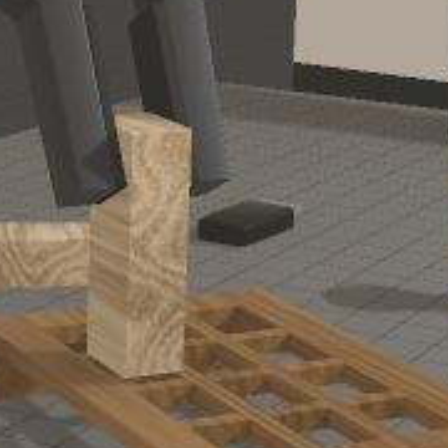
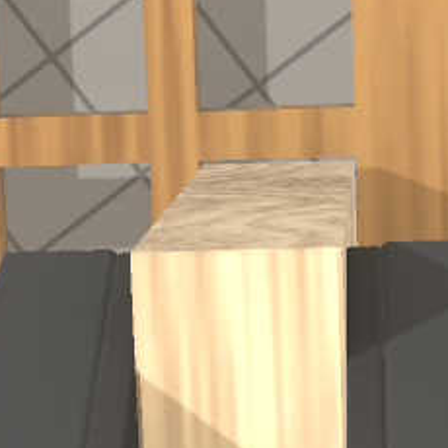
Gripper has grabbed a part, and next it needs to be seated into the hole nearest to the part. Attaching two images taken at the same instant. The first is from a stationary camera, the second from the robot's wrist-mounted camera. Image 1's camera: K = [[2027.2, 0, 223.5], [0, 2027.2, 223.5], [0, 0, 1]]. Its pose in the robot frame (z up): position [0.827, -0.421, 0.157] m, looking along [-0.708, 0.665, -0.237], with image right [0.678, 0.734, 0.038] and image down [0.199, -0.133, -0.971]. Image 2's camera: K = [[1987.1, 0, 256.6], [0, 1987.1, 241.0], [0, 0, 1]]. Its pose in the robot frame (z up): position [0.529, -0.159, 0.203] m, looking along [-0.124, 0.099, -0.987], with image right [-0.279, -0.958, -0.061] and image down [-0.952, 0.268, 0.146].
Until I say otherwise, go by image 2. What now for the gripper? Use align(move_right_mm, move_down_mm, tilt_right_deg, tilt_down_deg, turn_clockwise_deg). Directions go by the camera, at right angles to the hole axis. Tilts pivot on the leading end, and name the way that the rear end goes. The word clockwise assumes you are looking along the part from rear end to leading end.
align(-0.2, 0.2, 0, 0, 0)
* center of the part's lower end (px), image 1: (134, 363)
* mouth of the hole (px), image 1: (134, 368)
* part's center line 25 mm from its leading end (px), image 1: (137, 253)
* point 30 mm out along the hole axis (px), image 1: (138, 236)
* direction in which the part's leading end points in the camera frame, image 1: [-0.04, 0.97, 0.23]
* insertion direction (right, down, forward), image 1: [-0.04, 0.97, 0.24]
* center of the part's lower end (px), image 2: (282, 267)
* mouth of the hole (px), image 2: (280, 267)
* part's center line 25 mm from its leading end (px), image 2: (266, 317)
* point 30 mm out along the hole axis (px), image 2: (262, 327)
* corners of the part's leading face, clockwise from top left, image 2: (203, 164), (354, 159), (360, 369), (212, 373)
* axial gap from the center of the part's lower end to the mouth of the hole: 1.2 mm
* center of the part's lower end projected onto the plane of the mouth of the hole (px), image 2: (283, 265)
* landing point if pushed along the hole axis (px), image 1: (133, 368)
